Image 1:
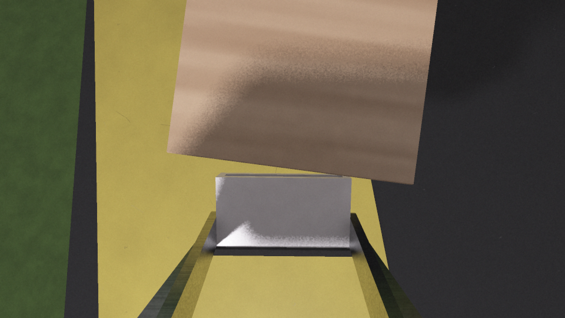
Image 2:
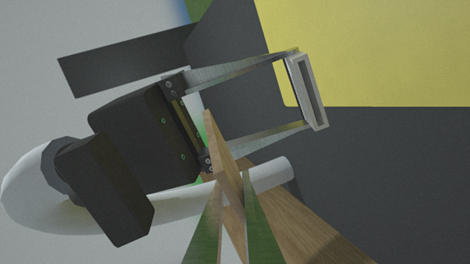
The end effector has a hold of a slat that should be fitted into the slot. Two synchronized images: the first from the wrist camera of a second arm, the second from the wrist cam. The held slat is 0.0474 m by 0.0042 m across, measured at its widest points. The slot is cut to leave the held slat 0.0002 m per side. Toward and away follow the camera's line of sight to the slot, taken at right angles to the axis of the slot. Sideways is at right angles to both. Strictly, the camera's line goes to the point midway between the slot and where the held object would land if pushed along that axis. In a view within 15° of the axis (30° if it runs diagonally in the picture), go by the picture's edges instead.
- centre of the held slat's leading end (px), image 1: (290, 168)
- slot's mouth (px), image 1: (283, 175)
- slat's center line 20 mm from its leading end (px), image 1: (304, 67)
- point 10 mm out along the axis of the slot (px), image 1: (284, 151)
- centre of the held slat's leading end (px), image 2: (220, 140)
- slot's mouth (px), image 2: (311, 94)
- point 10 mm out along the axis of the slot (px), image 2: (316, 98)
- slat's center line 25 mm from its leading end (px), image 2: (226, 160)
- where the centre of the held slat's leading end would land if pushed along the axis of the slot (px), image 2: (221, 132)
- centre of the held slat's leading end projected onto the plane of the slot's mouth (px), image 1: (289, 234)
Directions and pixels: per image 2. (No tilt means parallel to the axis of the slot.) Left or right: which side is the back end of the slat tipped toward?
Right
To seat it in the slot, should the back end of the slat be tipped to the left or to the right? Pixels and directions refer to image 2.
left
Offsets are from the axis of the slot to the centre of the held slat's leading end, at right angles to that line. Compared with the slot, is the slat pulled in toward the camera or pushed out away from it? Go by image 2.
Pushed out
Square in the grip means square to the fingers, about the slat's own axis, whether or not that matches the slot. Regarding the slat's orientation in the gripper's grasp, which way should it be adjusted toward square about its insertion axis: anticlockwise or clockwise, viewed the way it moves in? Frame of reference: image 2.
Clockwise
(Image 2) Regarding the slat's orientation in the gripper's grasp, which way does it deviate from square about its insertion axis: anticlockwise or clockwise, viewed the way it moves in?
Anticlockwise
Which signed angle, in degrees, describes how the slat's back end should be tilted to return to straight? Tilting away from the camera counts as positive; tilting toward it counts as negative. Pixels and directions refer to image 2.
-7.0°
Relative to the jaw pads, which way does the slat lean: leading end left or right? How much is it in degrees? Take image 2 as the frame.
9.5 degrees left
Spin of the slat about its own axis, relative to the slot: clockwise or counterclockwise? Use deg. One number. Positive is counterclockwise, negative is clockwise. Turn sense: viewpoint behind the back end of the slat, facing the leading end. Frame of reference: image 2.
0.6
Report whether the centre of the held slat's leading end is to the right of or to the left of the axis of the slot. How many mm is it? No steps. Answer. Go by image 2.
66.5 mm left
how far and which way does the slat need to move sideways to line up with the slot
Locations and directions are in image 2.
66.5 mm right
